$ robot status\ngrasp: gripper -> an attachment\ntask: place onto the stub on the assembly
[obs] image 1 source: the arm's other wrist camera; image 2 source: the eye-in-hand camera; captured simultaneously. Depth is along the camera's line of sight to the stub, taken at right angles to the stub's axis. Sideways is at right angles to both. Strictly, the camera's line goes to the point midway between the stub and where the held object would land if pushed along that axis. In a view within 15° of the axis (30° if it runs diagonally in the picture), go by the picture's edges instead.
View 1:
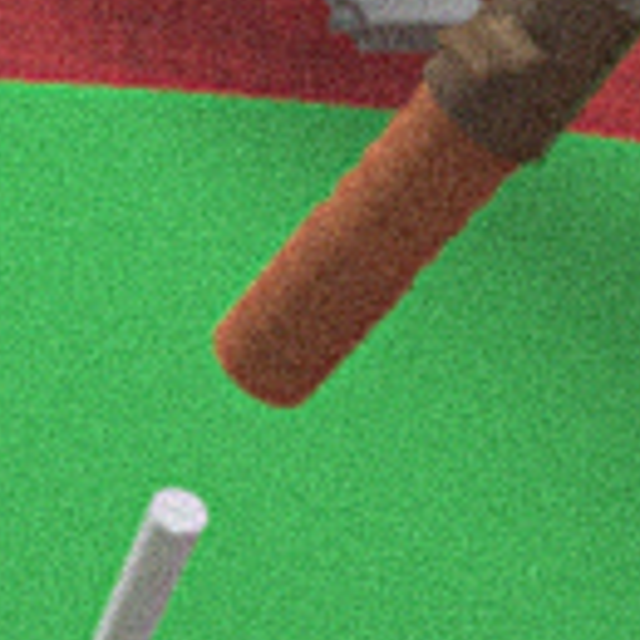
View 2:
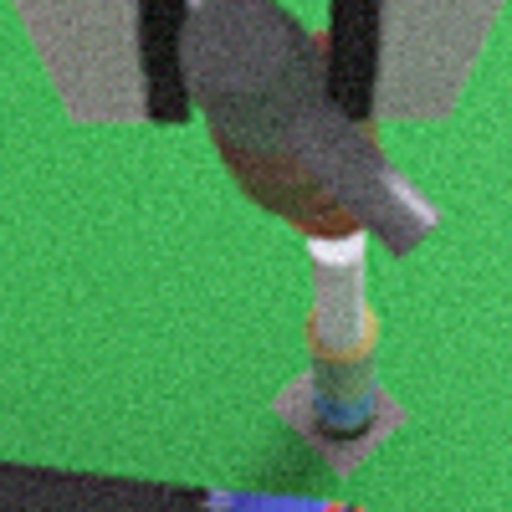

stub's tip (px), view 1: (179, 510)
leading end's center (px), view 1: (261, 364)
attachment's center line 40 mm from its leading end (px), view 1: (544, 43)
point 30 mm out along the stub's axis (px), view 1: (280, 280)
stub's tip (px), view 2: (336, 238)
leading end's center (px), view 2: (331, 186)
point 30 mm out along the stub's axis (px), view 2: (330, 133)
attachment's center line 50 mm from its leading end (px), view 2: (276, 104)
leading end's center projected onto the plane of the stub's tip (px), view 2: (334, 252)
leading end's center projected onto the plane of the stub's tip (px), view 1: (193, 514)

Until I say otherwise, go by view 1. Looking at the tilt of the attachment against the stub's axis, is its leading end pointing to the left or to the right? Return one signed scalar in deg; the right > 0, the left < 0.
-13.4

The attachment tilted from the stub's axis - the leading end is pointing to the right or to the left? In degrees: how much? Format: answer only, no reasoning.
left, 13.4°

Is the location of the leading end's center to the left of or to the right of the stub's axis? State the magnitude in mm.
right, 1.4 mm

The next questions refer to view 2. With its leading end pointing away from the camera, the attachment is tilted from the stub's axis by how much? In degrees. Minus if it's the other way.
13.1

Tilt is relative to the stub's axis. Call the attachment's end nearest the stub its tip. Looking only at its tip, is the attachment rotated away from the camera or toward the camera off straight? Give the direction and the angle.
Away from the camera, 13.1°

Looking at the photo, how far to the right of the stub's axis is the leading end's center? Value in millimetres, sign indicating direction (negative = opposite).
-0.2

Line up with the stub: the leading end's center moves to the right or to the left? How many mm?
right, 0.2 mm

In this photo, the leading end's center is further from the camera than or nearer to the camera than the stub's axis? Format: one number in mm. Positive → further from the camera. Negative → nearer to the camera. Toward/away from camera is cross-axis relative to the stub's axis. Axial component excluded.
-1.4
